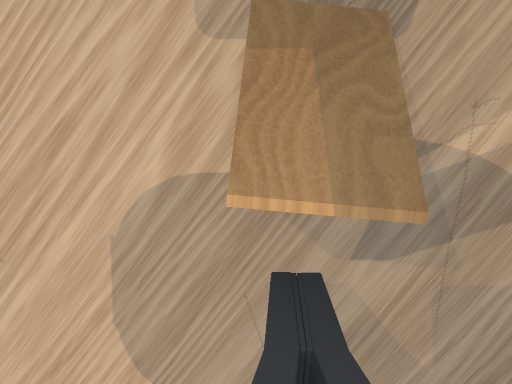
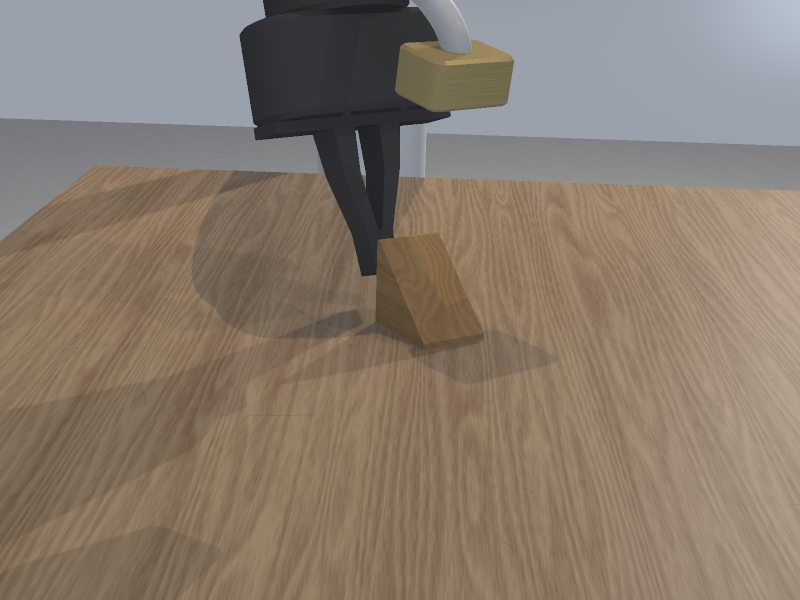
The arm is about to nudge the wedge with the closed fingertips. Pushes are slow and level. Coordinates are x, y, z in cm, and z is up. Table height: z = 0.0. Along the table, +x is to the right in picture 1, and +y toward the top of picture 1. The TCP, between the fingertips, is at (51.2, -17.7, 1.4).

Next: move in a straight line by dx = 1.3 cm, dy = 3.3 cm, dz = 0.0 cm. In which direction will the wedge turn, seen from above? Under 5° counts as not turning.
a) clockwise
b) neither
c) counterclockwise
c

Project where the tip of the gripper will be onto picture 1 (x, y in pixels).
(352, 158)

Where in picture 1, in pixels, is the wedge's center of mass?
(313, 122)
